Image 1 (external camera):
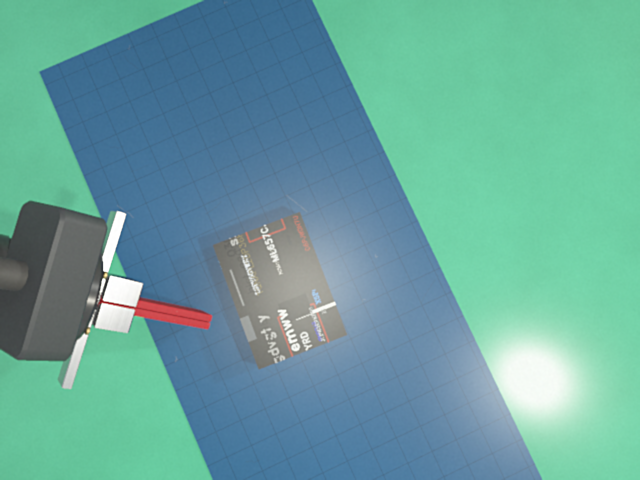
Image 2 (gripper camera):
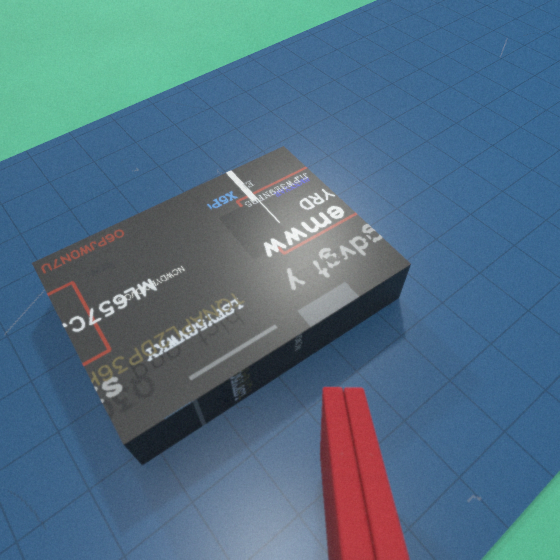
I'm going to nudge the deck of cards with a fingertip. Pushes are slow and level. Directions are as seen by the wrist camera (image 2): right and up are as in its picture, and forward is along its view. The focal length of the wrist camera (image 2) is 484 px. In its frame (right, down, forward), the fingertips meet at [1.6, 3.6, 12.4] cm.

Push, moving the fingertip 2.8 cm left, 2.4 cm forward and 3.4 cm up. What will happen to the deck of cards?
It slides along with almost no turn.
